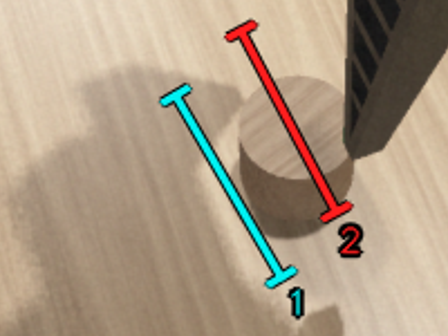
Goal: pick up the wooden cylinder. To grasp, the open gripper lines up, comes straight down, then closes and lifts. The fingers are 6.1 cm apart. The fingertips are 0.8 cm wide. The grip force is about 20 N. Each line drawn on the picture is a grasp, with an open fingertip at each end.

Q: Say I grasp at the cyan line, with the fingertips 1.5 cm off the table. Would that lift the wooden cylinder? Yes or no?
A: No
